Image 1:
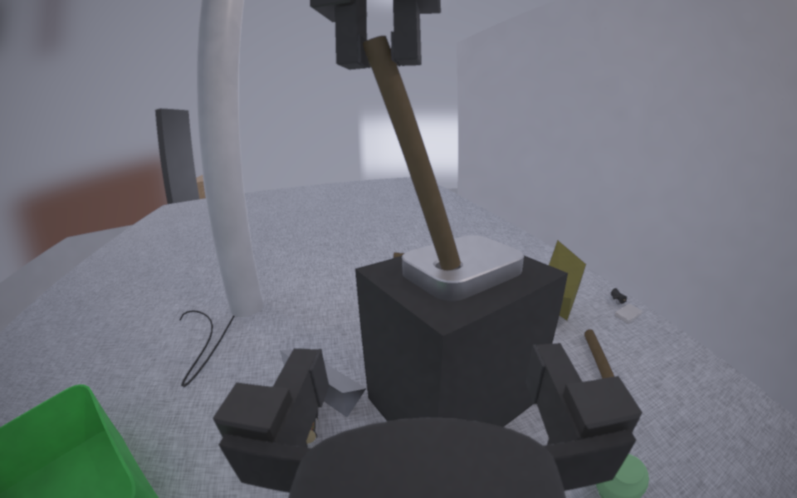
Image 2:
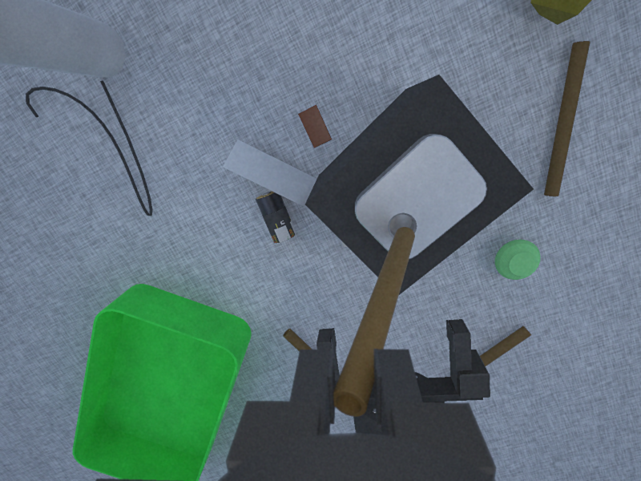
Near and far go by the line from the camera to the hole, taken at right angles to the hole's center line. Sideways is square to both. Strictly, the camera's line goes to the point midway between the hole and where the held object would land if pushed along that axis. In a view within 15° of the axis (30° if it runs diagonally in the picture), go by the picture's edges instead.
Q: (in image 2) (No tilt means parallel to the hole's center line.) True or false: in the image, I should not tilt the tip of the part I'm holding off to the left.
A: False
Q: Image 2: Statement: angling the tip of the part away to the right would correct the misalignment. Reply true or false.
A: false
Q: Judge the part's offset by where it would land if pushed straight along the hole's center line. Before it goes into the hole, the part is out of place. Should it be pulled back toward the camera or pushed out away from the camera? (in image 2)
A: Pulled back
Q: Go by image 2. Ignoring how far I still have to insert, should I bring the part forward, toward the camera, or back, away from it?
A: I should bring it forward.
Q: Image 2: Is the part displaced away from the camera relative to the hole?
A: Yes
